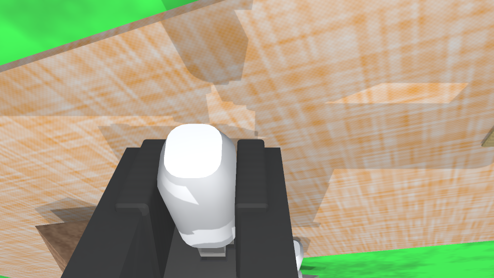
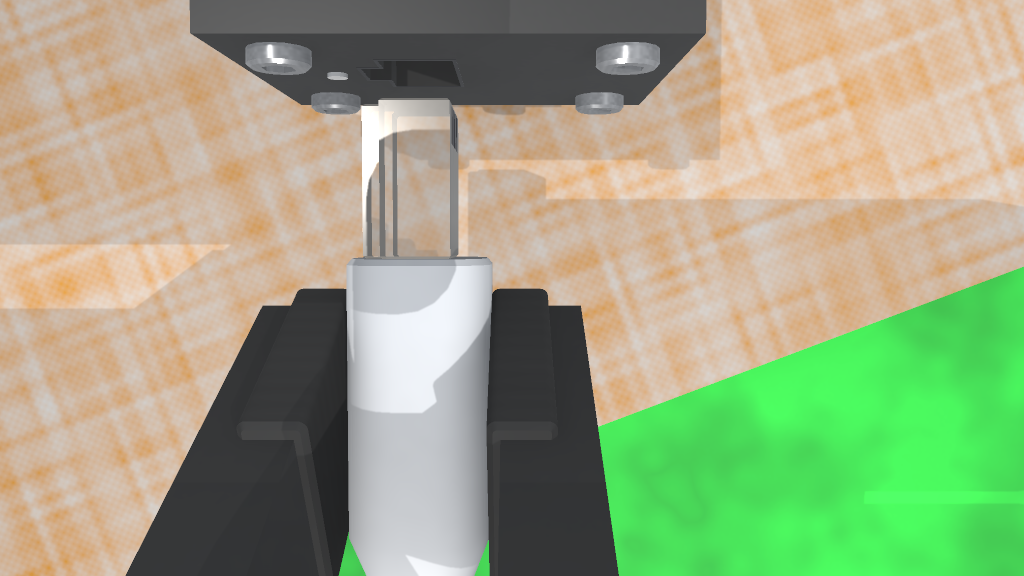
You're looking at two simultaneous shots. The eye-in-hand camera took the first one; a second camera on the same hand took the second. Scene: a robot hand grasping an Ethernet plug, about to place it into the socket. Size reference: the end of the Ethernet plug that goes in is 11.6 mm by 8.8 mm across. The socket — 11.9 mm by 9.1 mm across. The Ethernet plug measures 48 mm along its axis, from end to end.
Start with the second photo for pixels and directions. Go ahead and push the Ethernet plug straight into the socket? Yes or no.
Yes. It's lined up and straight, so push it straight in.
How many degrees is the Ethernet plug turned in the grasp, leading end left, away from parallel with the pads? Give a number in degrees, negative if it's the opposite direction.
0
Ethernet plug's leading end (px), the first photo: (214, 235)
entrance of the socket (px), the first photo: (214, 238)
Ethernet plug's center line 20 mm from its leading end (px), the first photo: (207, 209)
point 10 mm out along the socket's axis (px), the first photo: (212, 227)
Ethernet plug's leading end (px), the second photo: (421, 107)
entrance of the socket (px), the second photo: (422, 74)
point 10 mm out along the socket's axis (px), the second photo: (422, 174)
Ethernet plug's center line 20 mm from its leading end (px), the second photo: (422, 307)
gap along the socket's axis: 3.4 mm
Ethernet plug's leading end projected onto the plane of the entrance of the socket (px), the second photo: (421, 73)
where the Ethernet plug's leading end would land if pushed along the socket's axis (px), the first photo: (215, 239)
